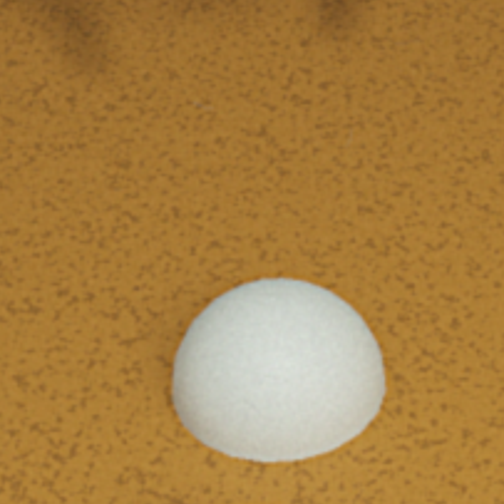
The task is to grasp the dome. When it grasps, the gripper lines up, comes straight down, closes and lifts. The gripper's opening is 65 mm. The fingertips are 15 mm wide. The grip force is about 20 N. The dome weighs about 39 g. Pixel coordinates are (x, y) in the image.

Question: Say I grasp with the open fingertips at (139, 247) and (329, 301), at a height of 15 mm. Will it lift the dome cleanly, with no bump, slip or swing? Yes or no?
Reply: No
